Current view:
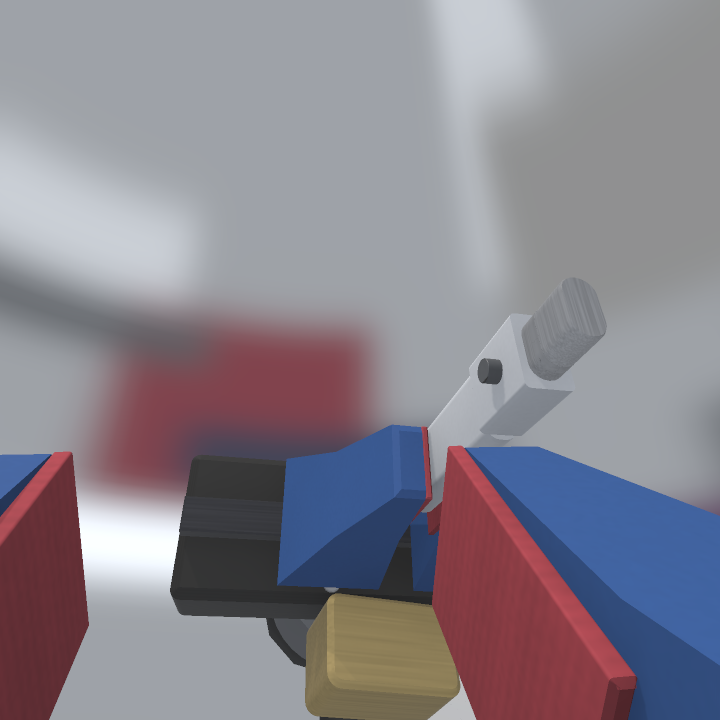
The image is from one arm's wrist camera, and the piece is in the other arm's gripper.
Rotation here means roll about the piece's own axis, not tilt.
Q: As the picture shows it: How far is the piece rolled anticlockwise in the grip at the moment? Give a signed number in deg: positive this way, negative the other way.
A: 3
